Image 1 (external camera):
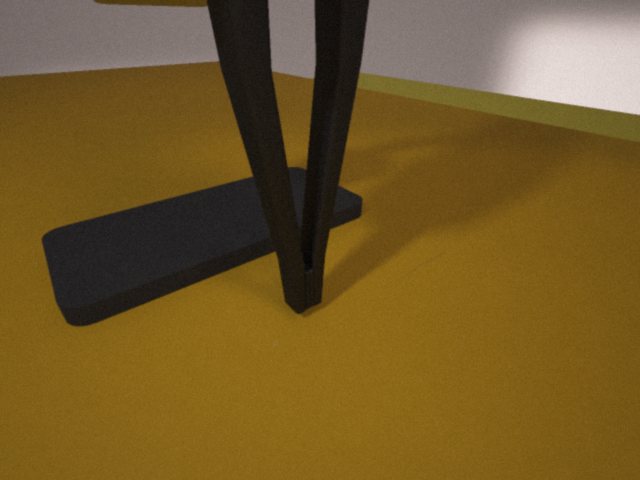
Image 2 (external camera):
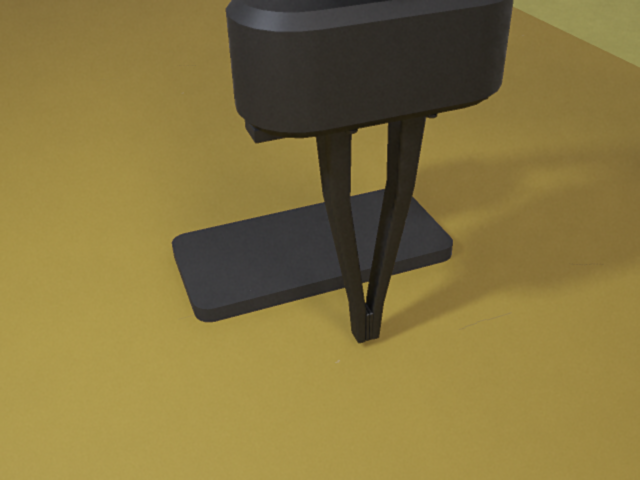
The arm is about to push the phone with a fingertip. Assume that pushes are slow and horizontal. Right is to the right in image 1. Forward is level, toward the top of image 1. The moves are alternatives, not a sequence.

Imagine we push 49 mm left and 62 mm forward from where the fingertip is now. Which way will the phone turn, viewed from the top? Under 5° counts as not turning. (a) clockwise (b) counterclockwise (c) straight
c

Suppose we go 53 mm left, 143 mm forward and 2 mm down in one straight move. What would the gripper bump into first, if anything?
The phone

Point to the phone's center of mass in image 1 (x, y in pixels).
(218, 222)
